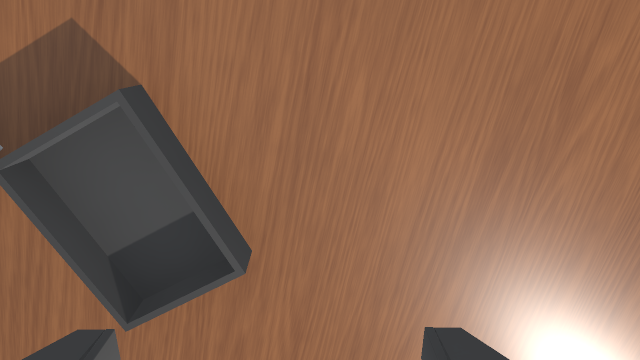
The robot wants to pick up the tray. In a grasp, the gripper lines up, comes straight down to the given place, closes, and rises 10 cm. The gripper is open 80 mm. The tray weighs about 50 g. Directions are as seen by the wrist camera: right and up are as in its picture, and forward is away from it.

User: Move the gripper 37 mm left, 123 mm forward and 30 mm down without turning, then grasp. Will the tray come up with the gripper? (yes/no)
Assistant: no

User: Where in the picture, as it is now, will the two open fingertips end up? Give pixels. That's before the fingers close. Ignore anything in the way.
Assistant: (165, 305) and (303, 305)

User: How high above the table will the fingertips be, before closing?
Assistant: 13 mm
